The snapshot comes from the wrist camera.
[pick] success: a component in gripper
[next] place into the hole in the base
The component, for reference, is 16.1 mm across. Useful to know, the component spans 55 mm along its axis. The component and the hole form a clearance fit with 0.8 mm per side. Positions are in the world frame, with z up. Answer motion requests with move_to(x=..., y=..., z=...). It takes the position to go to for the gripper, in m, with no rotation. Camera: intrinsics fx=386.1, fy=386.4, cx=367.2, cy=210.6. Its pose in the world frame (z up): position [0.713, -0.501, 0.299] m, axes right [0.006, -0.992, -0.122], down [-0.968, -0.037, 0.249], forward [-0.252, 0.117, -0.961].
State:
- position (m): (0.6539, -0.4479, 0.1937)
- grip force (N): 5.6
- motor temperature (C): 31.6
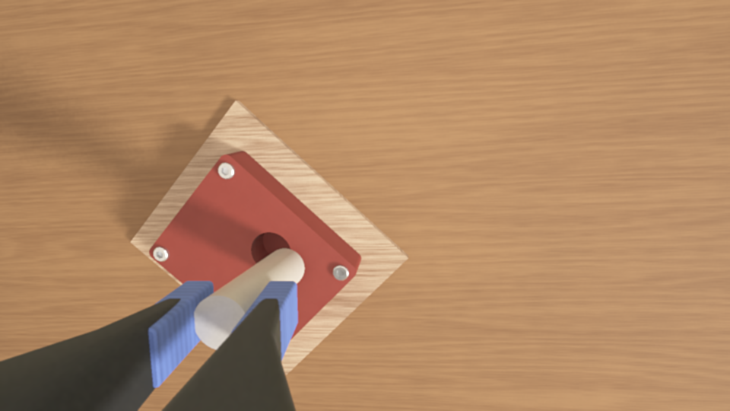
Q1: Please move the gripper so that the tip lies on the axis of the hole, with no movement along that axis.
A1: move_to(x=0.6590, y=-0.4406, z=0.1937)
